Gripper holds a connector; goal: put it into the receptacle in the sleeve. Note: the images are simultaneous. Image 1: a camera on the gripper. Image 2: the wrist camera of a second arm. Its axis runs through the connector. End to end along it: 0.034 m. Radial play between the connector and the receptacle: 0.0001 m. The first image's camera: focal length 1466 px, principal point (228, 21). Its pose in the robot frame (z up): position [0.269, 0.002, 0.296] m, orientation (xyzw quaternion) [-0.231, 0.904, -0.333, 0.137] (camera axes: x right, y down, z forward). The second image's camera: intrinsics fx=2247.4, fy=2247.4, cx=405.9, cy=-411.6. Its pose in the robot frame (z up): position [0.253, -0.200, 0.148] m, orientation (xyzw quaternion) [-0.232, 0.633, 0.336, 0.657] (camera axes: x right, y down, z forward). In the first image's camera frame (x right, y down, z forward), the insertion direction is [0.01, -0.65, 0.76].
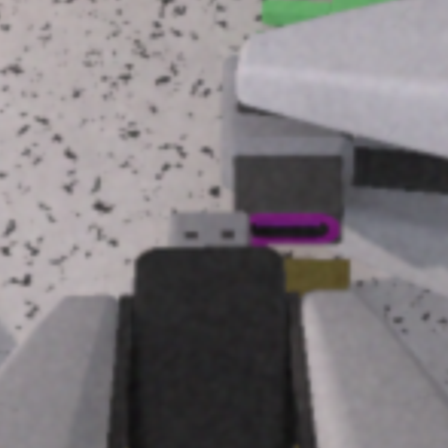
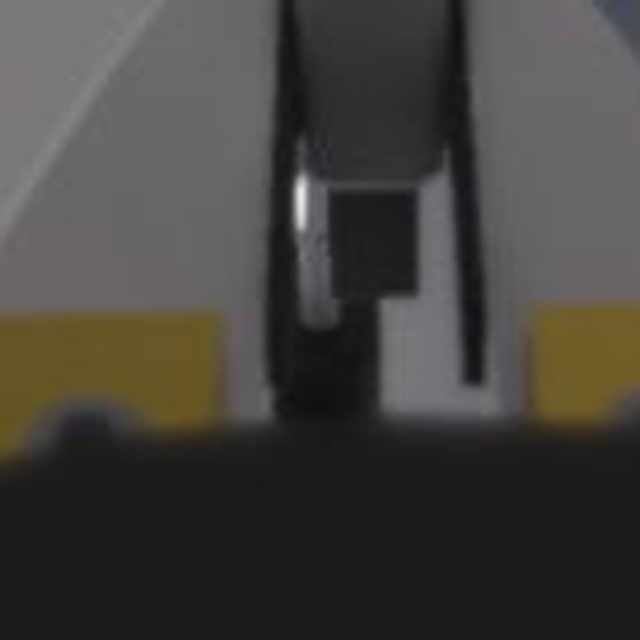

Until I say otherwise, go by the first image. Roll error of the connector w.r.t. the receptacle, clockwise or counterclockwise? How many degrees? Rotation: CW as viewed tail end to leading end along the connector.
0.6° clockwise
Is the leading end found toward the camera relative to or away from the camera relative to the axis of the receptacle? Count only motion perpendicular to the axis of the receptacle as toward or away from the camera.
Toward
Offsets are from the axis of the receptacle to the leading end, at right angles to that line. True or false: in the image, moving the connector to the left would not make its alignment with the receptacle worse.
False
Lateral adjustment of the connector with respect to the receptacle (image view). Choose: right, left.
Right
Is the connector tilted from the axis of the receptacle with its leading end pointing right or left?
Left
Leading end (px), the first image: (209, 218)
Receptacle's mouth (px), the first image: (288, 229)
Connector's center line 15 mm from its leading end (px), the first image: (210, 338)
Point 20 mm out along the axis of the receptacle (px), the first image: (292, 390)
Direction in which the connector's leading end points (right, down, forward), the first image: [-0.02, -0.65, 0.76]
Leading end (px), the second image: (318, 203)
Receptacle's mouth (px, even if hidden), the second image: (374, 249)
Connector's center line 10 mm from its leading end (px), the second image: (320, 335)
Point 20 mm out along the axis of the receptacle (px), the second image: (377, 515)
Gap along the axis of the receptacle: 1.8 mm
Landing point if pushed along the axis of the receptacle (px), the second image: (317, 180)
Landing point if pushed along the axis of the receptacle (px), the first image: (209, 205)
